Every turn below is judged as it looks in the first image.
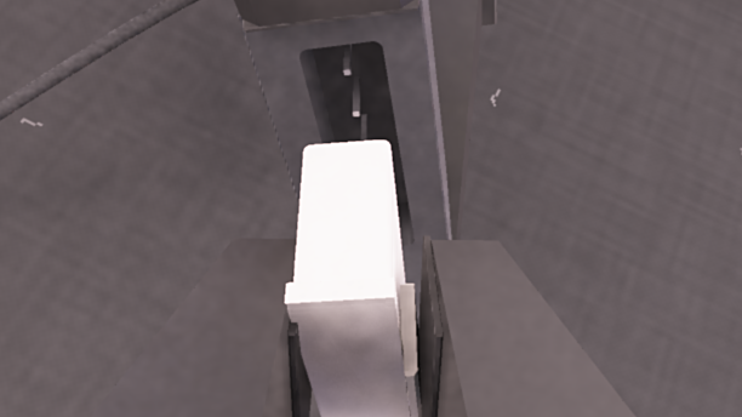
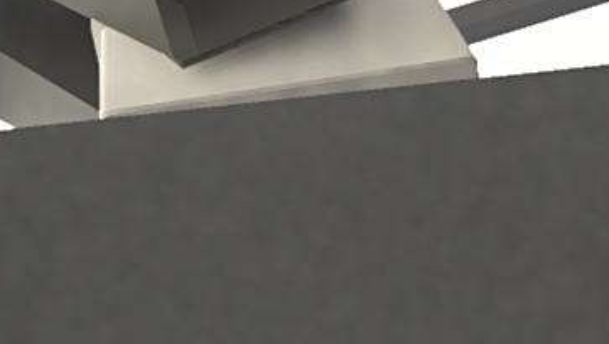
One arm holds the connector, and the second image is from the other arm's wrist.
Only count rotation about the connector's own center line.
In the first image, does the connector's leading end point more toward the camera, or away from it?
away

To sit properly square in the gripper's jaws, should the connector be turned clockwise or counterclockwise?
clockwise

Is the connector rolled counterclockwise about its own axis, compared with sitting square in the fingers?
yes
